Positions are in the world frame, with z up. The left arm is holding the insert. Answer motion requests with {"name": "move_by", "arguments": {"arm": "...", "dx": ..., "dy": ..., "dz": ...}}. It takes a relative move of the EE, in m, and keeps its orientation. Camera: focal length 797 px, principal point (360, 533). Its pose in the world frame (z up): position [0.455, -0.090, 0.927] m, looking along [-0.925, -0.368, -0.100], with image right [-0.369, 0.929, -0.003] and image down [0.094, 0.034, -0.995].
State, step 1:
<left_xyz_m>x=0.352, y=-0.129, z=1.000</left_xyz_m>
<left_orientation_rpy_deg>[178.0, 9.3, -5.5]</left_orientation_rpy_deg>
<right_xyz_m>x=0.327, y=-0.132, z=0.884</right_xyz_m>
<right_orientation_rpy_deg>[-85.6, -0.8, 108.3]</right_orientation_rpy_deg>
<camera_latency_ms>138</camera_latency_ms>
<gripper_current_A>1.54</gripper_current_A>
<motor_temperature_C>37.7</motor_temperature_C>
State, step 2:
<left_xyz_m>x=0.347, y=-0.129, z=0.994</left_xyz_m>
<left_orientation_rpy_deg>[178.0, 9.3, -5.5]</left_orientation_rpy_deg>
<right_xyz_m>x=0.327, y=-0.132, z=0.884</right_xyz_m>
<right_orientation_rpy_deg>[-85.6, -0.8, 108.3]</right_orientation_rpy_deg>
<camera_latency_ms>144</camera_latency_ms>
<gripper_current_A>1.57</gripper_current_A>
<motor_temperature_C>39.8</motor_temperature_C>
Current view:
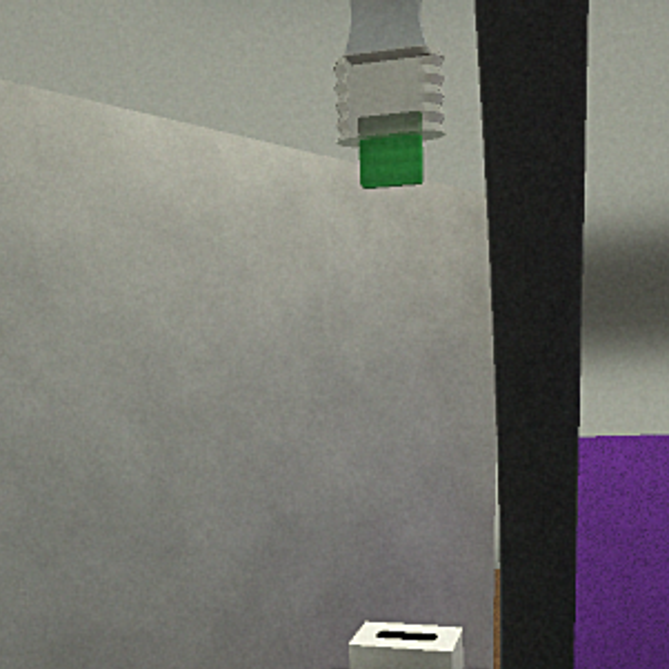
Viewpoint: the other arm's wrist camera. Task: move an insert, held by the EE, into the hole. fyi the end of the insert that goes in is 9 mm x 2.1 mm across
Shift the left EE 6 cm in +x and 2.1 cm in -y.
{"name": "move_by", "arguments": {"arm": "left", "dx": 0.060, "dy": -0.021, "dz": 0.000}}
